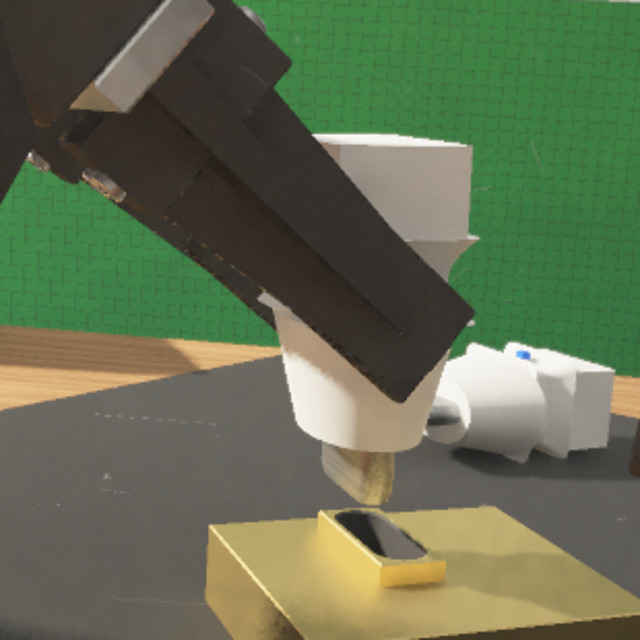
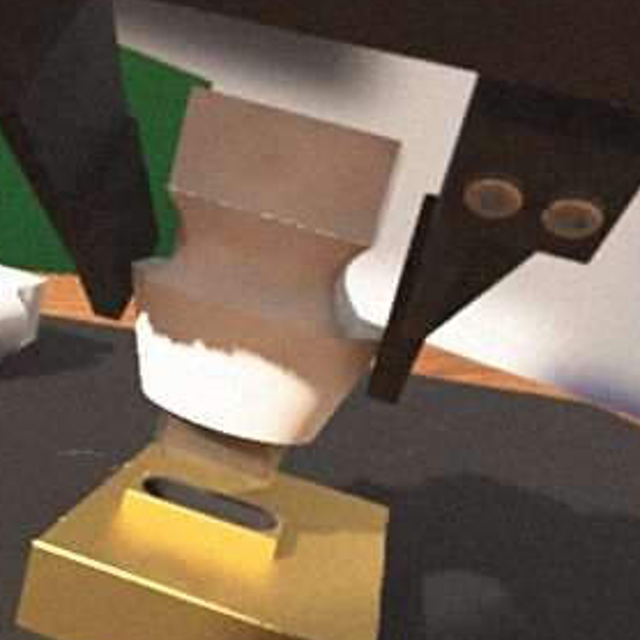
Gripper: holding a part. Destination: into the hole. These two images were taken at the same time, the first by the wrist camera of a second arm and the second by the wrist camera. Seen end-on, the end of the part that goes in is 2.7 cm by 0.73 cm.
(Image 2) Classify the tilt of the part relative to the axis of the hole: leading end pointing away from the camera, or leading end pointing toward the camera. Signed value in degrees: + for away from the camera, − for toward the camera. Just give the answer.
3
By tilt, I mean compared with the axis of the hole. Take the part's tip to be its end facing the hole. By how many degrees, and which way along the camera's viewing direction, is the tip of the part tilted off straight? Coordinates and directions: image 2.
3° away from the camera
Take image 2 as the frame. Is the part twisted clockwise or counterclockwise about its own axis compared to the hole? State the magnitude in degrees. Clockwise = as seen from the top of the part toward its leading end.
0°
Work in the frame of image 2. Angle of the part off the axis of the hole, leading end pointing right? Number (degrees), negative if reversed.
-1
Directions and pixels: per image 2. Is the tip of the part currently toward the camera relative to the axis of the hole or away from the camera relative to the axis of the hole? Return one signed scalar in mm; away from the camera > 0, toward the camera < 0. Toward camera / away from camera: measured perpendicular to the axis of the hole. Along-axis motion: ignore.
-6.1
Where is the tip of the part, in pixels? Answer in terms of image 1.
(355, 485)
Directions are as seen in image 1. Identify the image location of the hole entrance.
(379, 533)
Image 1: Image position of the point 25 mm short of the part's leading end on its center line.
(359, 370)
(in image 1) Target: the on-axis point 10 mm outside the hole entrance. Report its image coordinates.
(382, 488)
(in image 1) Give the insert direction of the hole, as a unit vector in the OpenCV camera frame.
[-0.06, 0.98, 0.17]
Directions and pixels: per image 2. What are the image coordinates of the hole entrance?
(209, 502)
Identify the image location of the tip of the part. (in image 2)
(212, 466)
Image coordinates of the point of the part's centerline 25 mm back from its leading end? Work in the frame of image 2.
(242, 355)
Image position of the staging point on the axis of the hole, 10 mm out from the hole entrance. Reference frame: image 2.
(220, 461)
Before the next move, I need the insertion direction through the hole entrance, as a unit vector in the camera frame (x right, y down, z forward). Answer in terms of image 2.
[-0.25, 0.95, 0.19]
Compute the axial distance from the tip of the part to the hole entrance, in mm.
10.9
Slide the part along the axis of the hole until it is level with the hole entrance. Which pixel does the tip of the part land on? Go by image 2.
(200, 513)
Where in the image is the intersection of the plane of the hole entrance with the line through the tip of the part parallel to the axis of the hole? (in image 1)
(351, 535)
